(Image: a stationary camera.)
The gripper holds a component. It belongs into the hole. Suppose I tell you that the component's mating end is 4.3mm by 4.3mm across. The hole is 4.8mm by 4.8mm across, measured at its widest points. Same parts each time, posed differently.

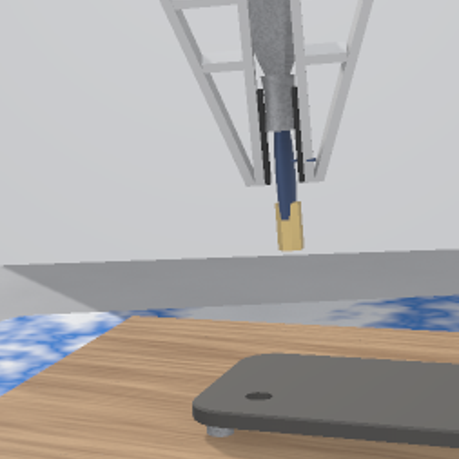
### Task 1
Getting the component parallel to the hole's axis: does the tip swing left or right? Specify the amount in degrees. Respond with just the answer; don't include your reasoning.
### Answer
Left, 2 degrees

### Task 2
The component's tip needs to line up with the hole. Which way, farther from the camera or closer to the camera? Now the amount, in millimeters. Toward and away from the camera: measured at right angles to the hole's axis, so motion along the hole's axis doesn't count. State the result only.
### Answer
Closer, 2.7 mm
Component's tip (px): (291, 249)

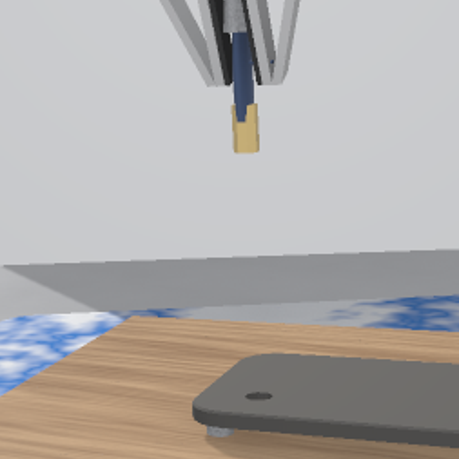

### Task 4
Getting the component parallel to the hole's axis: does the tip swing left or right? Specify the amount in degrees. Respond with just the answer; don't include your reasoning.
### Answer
0 degrees

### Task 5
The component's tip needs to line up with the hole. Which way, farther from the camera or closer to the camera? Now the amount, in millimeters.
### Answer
0.0 mm
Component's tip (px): (246, 152)

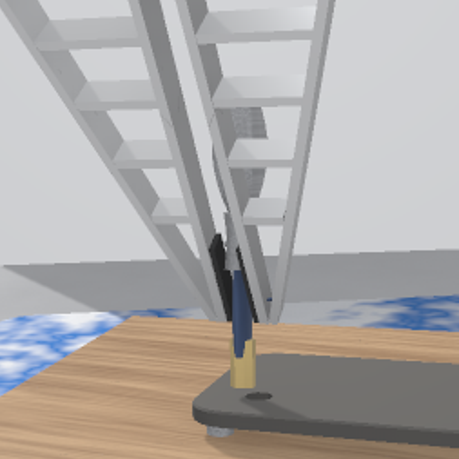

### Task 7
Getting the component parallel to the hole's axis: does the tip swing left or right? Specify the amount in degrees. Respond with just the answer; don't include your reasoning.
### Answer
Right, 2 degrees

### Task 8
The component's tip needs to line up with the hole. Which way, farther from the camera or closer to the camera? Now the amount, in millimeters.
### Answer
Closer, 0.9 mm
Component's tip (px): (243, 386)

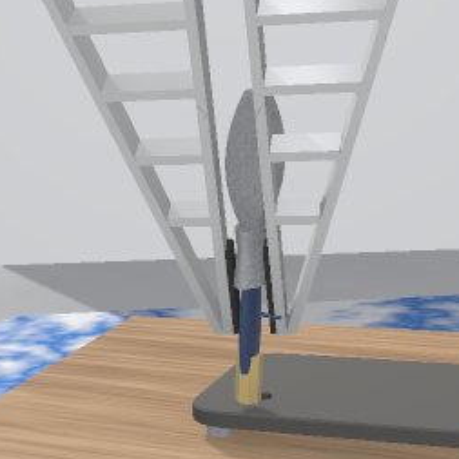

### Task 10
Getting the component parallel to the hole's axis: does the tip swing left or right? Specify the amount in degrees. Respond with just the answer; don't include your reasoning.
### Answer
Right, 5 degrees

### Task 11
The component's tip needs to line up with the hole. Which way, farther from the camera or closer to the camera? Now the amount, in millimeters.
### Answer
Farther, 6.2 mm
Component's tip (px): (247, 400)

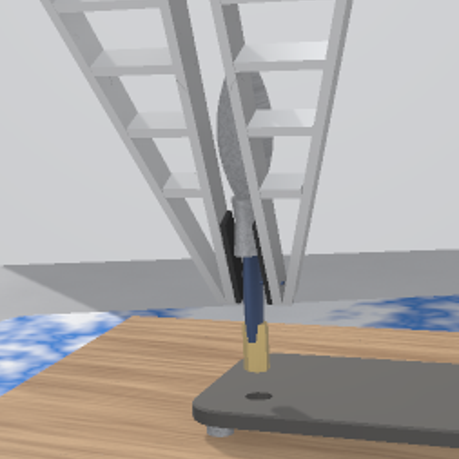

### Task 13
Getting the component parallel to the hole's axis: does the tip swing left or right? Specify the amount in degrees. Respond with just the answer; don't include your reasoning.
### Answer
0 degrees

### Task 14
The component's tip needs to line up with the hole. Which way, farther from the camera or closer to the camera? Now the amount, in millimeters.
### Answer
Farther, 0.2 mm
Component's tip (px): (257, 369)

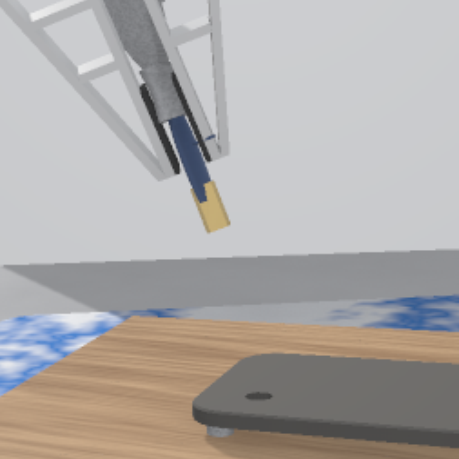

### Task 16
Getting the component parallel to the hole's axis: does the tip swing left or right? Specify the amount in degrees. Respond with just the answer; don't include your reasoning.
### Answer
Left, 18 degrees

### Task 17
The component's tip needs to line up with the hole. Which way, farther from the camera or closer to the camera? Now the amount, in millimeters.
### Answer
Closer, 1.8 mm
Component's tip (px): (219, 229)

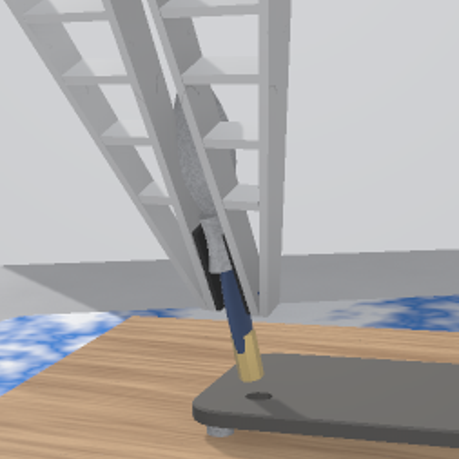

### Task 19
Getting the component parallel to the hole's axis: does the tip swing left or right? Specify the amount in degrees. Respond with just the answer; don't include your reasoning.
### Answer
Left, 8 degrees

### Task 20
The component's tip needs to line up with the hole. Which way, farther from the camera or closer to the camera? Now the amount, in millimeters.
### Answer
Closer, 1.8 mm
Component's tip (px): (251, 377)

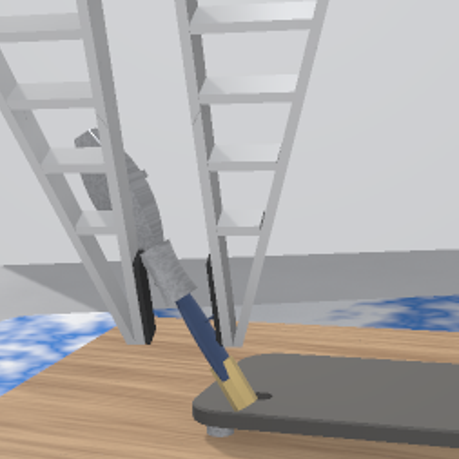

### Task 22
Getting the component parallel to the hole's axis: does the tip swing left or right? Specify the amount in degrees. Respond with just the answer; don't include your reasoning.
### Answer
Left, 28 degrees

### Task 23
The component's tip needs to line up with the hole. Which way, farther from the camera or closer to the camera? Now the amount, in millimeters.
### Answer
Farther, 10.1 mm
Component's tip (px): (246, 405)
